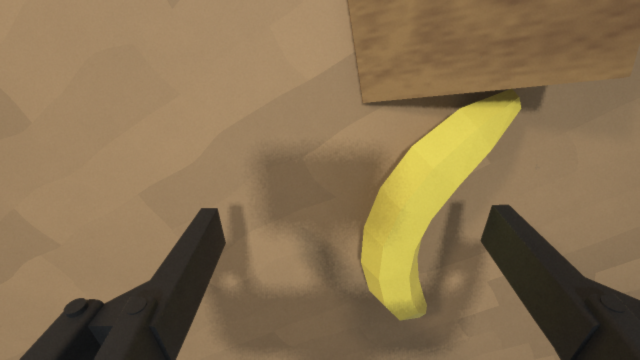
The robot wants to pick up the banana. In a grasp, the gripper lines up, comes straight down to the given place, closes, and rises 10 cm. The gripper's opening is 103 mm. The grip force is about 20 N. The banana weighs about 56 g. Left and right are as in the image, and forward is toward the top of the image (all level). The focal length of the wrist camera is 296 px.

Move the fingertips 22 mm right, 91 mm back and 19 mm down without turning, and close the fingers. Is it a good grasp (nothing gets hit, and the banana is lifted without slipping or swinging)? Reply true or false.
false
